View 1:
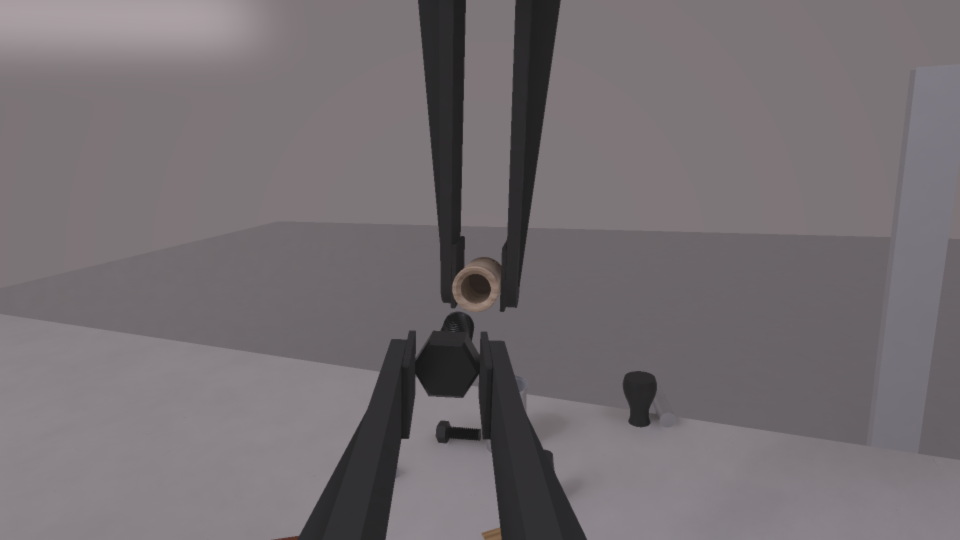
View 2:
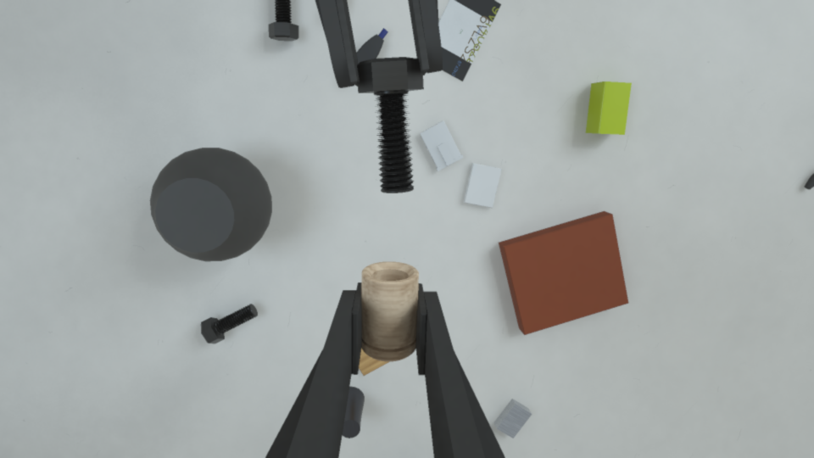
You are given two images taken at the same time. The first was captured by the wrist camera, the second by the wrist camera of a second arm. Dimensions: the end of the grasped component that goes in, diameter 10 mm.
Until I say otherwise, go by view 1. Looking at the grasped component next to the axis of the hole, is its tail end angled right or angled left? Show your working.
Tip at (459, 325)
30 mm back along its center line: (448, 362)
If it were straight, that would be at (438, 354)
The difference has a component of 9.3 px right
At about 3.71 px/mm, that's 9.3 / 3.71 = 2.5 mm
Its tail end leans asin(2.5 / 30) = 5° that way, so its tip points left
Answer: right
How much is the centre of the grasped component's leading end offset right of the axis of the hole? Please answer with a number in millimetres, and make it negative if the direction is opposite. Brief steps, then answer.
Tip at (459, 325), hole at (475, 289)
Gap along the axis ≈ 21.8 mm
Pushed straight in, it lands at (470, 310)
Its miss has a component of 5.0 px left
Scale that way ≈ 2.83 px/mm
Offset = 5.0 / 2.83 = 1.8 mm
Answer: -1.8
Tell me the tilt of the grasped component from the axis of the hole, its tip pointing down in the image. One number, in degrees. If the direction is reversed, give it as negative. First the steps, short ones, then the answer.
Tip at (459, 325)
30 mm back along its center line: (448, 362)
If it were straight, that would be at (438, 354)
The difference has a component of 7.5 px down in the image
At about 3.64 px/mm, that's 7.5 / 3.64 = 2.1 mm
Its tail end leans asin(2.1 / 30) = 4° that way, so its tip points up in the image
Answer: -4
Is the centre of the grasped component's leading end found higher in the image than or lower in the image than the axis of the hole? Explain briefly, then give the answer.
Tip at (459, 325), hole at (475, 289)
Gap along the axis ≈ 21.8 mm
Pushed straight in, it lands at (470, 310)
Its miss has a component of 20.5 px down in the image
Scale that way ≈ 2.8 px/mm
Offset = 20.5 / 2.8 = 7.3 mm
Answer: lower
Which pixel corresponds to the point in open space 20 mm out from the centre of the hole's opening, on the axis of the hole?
(465, 302)
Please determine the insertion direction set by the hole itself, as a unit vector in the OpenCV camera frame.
[0.14, -0.16, 0.98]
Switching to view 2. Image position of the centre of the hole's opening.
(390, 271)
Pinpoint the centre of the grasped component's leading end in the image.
(397, 190)
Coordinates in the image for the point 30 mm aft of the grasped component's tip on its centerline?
(390, 81)
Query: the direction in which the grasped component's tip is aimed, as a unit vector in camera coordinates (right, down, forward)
[0.06, 0.97, 0.23]
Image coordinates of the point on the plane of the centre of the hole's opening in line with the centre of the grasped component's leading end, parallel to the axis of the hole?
(395, 262)
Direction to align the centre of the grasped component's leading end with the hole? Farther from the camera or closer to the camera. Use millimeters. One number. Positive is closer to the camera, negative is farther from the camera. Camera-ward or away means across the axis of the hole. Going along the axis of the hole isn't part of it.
+7.4
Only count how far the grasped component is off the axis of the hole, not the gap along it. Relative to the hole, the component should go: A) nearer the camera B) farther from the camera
A
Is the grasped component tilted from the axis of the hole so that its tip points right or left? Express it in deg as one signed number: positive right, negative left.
+5
